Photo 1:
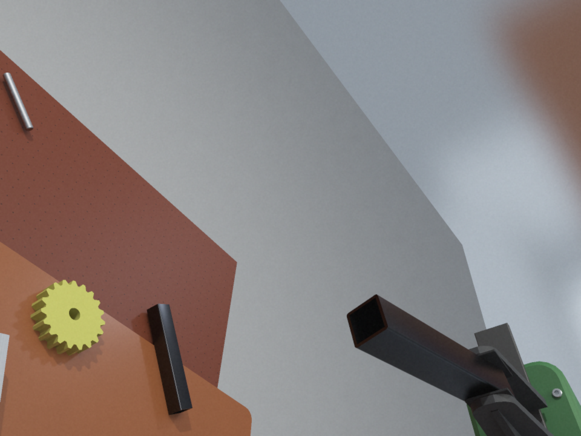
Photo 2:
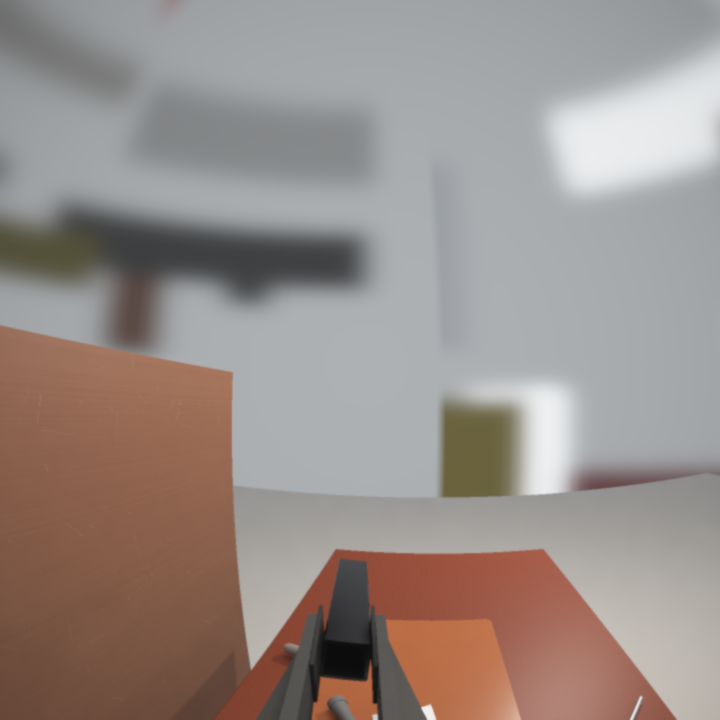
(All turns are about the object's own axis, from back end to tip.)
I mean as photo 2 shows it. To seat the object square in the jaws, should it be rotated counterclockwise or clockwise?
counterclockwise

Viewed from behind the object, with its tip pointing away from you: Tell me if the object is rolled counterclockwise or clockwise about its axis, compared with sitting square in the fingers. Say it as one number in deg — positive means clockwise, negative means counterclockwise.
7
